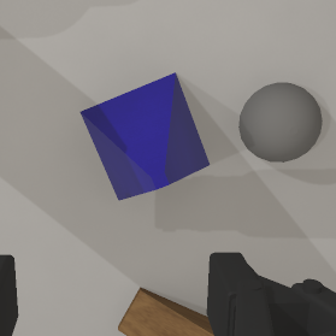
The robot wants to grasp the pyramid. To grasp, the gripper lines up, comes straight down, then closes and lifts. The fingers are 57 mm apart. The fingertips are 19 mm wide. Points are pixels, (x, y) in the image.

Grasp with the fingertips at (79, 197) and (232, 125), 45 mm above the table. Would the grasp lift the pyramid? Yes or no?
Yes
